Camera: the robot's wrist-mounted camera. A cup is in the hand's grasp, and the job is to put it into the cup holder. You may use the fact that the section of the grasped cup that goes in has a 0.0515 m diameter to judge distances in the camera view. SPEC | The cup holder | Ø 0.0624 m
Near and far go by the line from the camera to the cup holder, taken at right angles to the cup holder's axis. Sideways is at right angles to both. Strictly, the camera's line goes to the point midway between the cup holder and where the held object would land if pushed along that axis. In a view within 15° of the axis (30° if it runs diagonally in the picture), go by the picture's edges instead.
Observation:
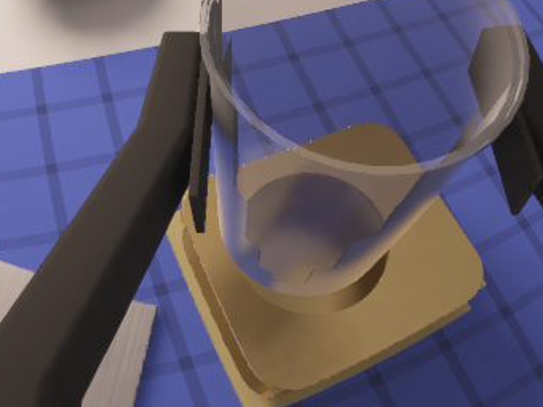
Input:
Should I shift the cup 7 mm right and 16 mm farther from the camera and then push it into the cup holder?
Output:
Yes. It's already straight, so go ahead.
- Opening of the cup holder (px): [313, 240]
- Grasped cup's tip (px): [304, 216]
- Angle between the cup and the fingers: 85.4 deg
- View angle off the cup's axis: 23.4 deg
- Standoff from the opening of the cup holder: 54 mm
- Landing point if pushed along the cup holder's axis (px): [279, 266]
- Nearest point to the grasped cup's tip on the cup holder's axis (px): [344, 184]
